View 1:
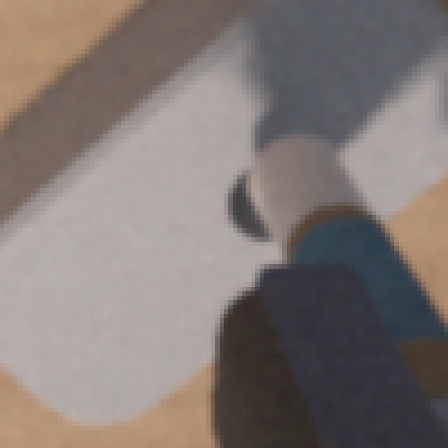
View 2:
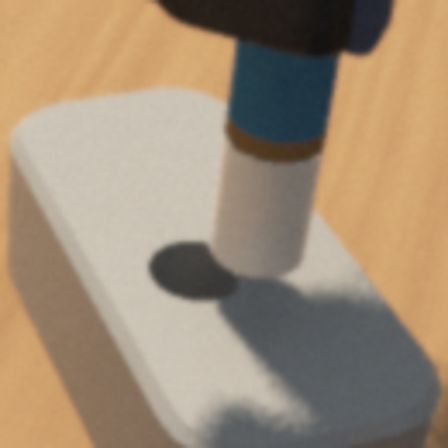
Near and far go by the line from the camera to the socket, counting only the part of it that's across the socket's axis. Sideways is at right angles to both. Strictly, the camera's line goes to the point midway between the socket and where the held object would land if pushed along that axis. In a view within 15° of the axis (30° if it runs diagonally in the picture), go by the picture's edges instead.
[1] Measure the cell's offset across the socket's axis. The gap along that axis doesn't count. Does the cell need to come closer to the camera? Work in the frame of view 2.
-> No.

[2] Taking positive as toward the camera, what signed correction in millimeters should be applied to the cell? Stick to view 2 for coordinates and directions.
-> -2.0 mm

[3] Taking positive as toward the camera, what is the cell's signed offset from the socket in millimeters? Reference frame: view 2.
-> +2.0 mm

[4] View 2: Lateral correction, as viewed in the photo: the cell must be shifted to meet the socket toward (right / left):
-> Left

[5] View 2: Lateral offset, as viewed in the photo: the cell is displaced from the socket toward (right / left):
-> Right

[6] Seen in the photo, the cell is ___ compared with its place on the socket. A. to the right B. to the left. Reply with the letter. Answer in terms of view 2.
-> A
